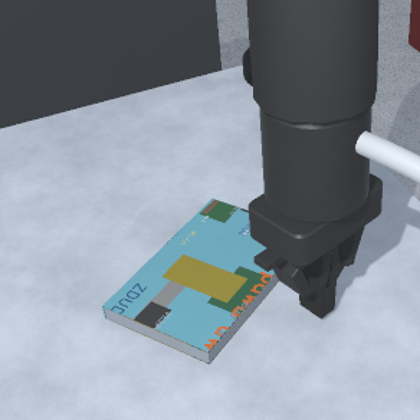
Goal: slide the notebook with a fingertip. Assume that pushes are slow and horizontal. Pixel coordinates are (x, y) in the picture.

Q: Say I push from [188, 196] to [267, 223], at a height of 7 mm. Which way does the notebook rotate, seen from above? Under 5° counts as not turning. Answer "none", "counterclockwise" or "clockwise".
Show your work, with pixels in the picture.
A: In the picture, it goes mostly right.
The center of mass is at [210, 273].
The push's line passes above the center of mass.
Pushing right, above the center of mass, turns it clockwise.
Answer: clockwise
